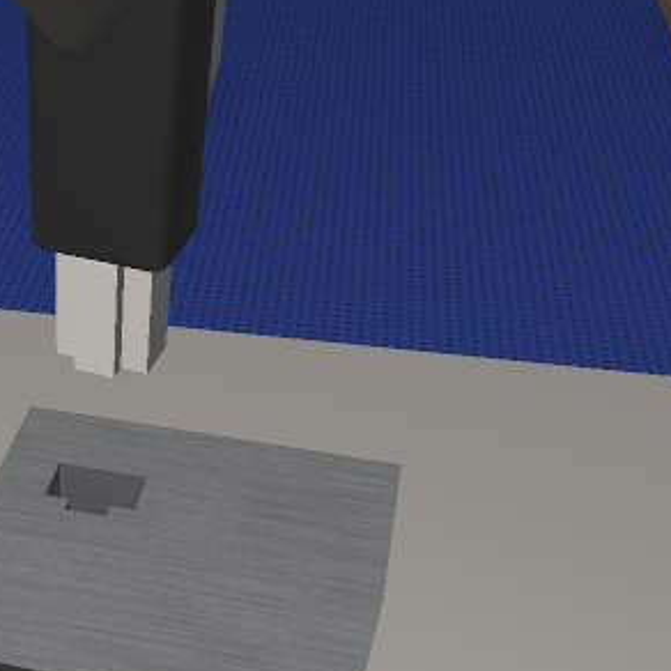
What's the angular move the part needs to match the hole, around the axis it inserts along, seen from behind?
8.3 degrees counterclockwise
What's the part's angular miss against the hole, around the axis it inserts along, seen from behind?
8.3 degrees clockwise
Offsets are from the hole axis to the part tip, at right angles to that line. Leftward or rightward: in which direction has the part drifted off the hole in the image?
Rightward
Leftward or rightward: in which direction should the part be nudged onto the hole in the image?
Leftward
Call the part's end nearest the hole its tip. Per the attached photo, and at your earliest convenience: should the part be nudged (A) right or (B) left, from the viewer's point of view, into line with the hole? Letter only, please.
B
